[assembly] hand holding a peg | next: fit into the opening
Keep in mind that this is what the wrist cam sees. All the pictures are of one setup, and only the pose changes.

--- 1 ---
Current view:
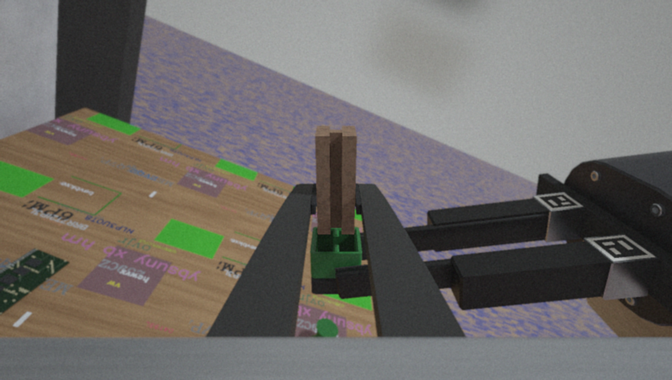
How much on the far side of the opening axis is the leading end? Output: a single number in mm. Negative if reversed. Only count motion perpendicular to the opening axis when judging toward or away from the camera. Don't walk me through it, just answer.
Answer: 0.0
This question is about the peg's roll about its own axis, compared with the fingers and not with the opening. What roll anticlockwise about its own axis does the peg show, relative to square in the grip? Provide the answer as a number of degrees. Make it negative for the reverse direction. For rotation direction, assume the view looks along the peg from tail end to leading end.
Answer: 0
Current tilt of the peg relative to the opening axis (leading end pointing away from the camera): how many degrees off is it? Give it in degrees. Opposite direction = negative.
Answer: 0
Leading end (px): (336, 225)

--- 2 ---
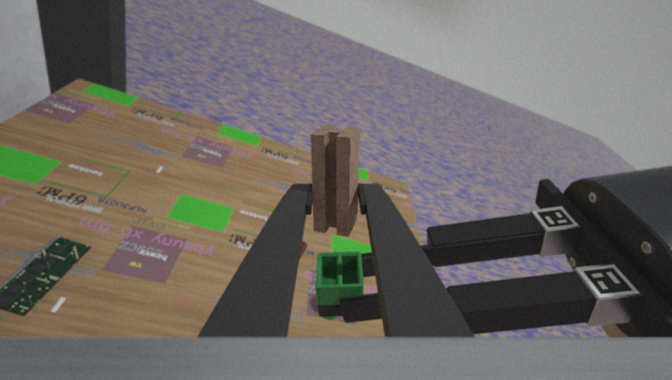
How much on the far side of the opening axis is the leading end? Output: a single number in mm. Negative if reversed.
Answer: 2.3
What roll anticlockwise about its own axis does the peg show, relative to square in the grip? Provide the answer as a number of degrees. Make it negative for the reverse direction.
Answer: -17
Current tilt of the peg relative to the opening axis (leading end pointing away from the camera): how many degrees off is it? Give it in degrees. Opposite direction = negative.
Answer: -10
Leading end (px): (336, 225)
